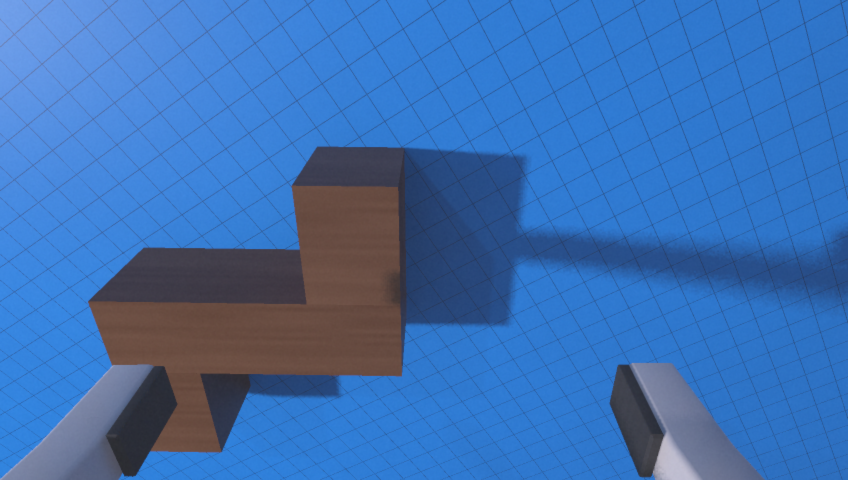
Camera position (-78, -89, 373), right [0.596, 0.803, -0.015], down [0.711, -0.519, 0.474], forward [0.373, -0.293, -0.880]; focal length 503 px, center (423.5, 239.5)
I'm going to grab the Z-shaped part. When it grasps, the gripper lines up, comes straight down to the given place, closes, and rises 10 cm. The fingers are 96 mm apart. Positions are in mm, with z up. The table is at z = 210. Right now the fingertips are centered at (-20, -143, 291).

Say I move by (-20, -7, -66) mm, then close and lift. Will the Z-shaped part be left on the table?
No.

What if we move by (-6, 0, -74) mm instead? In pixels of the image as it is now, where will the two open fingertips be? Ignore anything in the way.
(257, 218) and (536, 216)

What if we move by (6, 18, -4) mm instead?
(257, 352) and (698, 351)
